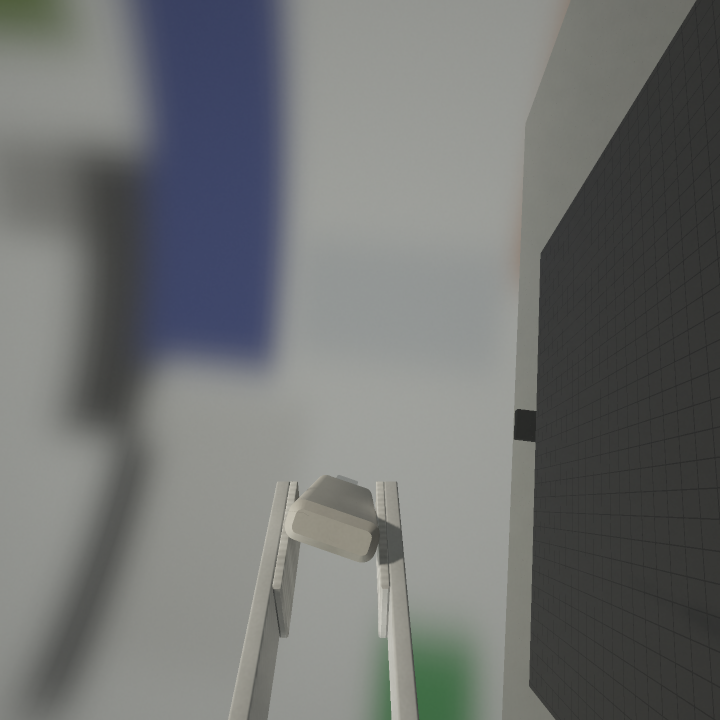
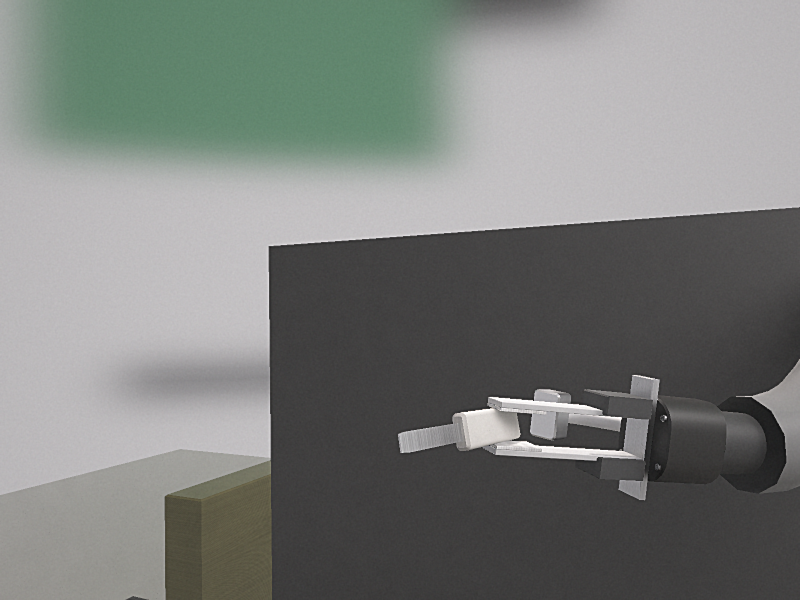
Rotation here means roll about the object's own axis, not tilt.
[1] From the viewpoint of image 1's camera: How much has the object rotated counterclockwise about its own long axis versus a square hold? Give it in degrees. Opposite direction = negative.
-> -18
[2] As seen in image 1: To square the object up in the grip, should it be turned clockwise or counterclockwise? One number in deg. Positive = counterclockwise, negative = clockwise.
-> 18
